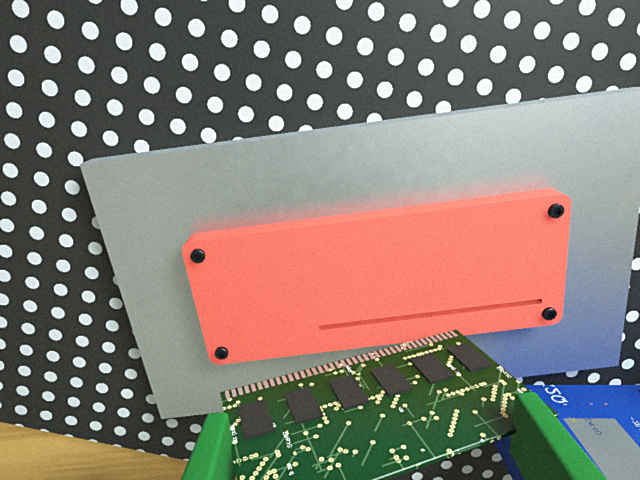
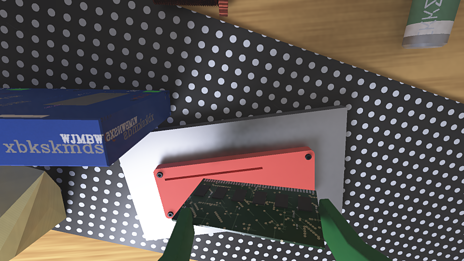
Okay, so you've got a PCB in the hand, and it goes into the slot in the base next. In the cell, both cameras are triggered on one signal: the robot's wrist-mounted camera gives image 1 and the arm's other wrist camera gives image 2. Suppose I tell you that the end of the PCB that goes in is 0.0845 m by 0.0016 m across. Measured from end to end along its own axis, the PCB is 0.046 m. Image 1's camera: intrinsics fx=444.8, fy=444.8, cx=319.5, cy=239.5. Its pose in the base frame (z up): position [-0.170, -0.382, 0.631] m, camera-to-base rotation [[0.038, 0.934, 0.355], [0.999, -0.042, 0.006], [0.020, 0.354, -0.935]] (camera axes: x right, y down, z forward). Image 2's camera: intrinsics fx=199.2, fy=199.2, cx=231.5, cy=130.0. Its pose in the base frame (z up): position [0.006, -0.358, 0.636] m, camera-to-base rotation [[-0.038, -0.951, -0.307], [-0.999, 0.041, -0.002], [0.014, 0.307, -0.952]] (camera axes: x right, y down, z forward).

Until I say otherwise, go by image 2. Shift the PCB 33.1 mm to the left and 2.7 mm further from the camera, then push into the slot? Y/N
No. Tilt the PCB's rear end 18 degrees to the right, pivoting on its leading end. Turn it 3 degrees anticlockwise, as seen from its rear end. Then make that move, and guide it straight in.
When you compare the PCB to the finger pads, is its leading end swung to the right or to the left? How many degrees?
right, 18 degrees
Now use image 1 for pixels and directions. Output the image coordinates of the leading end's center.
[347, 359]
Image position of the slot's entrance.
[429, 314]
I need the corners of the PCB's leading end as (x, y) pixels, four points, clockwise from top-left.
[226, 390], [451, 330], [451, 334], [227, 394]
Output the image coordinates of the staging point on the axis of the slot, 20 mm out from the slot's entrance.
[444, 344]
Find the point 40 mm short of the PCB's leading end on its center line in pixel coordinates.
[406, 447]
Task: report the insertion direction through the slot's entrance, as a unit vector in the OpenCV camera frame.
[-0.02, -0.35, 0.93]
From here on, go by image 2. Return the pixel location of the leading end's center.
[255, 184]
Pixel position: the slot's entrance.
[213, 173]
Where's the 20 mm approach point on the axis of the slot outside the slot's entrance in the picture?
[211, 187]
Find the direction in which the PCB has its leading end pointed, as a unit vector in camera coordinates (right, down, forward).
[0.29, -0.32, 0.90]
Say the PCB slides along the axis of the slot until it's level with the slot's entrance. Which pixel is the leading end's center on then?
[251, 169]
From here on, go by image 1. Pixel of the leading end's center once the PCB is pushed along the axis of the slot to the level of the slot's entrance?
[342, 324]
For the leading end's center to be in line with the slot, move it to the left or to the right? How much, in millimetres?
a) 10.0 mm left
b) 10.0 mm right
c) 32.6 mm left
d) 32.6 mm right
d
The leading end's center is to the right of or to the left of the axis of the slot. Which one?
left
